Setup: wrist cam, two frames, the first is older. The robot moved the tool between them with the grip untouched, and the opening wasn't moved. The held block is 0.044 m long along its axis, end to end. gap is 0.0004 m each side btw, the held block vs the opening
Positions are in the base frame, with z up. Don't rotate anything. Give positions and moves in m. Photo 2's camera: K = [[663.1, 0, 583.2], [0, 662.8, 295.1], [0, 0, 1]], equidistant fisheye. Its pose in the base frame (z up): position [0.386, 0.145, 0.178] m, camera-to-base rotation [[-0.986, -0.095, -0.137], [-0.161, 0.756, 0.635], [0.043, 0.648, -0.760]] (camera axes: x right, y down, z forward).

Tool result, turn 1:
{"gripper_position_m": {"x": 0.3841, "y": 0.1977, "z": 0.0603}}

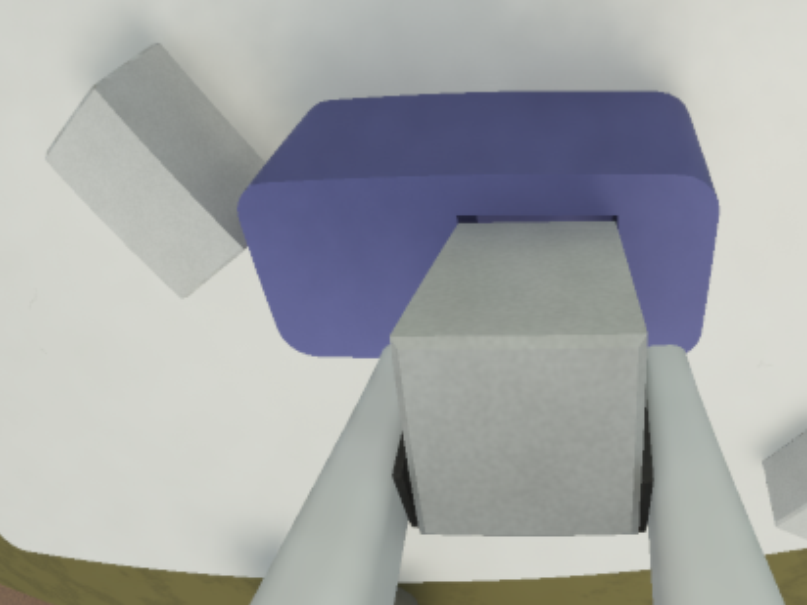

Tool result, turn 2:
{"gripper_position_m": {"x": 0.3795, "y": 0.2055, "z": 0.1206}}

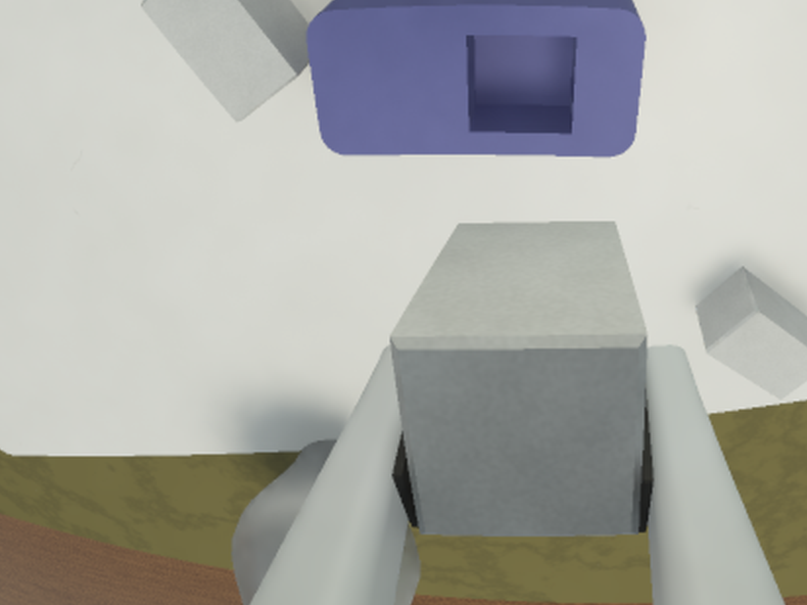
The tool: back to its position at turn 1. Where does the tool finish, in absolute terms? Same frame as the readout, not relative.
{"x": 0.3841, "y": 0.1977, "z": 0.0603}
